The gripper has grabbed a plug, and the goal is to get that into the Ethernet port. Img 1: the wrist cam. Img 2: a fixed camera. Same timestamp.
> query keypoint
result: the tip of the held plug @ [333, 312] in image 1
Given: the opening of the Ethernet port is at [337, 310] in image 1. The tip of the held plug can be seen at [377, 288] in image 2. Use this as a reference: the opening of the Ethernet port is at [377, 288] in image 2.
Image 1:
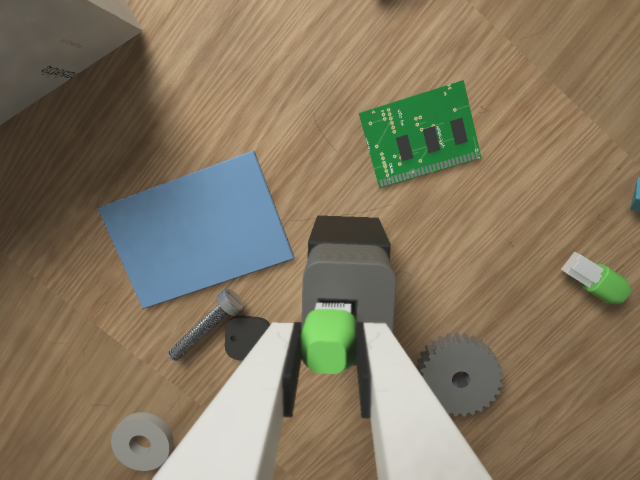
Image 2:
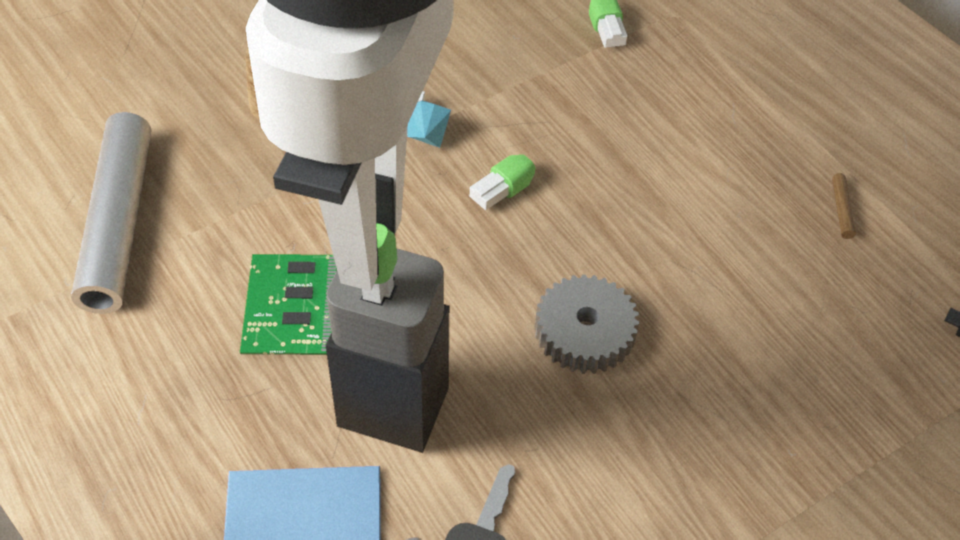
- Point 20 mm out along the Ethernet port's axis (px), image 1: [336, 335]
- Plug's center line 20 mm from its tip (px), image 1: [329, 337]
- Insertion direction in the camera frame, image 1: [0.05, -0.21, 0.98]
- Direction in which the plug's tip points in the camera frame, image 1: [0.09, -0.21, 0.97]
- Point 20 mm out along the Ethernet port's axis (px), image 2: [375, 255]
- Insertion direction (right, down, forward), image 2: [-0.03, 0.59, 0.81]
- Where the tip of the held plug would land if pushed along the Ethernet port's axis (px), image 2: [377, 290]
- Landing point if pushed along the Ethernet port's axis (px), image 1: [333, 310]
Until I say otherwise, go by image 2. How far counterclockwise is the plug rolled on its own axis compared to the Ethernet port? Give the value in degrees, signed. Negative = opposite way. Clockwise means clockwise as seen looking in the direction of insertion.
+2
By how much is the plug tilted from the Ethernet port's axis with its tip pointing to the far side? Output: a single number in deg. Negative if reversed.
+2
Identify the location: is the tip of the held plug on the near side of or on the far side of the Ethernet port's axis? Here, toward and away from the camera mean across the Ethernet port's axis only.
Near side
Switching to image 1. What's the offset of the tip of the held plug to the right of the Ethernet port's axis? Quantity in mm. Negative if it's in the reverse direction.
-1.1
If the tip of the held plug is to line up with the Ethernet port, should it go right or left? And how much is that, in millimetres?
1.1 mm right
